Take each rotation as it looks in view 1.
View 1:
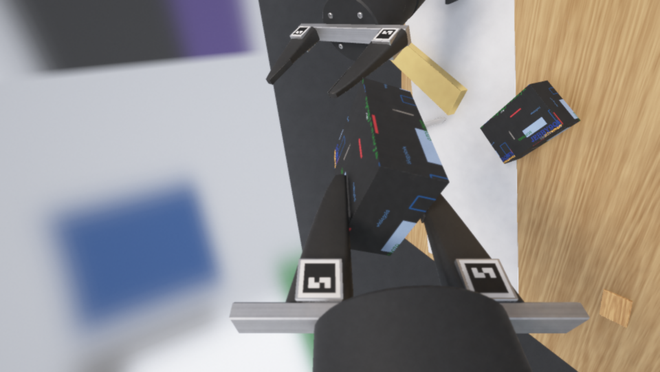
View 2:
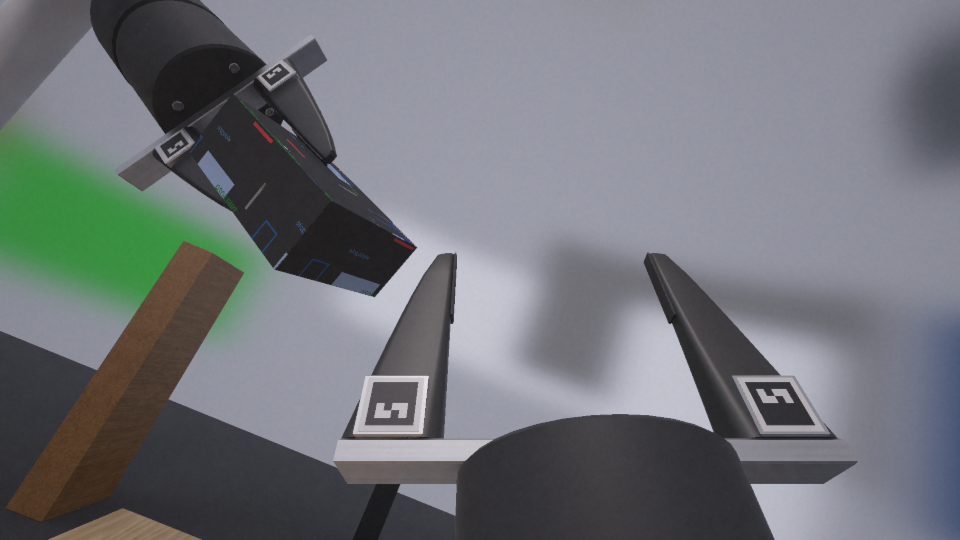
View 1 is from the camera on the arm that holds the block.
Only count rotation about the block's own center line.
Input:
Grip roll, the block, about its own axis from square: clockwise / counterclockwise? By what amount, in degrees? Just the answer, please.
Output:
16° clockwise
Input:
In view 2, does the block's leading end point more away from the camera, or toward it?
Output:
toward
